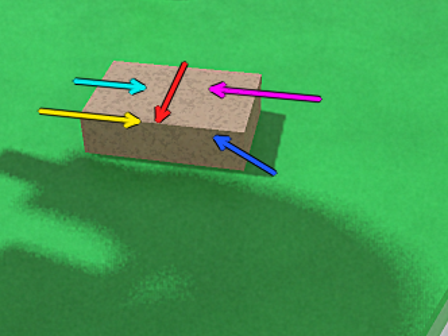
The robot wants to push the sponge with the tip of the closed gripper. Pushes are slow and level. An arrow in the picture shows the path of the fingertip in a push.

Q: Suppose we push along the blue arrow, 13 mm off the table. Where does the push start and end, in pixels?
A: From [274, 173] to [216, 138]

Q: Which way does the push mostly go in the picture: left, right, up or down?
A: left

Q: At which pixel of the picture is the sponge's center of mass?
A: [174, 112]

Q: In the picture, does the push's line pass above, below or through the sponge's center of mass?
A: Through it

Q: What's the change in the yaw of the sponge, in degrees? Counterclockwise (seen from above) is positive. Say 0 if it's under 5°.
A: 0
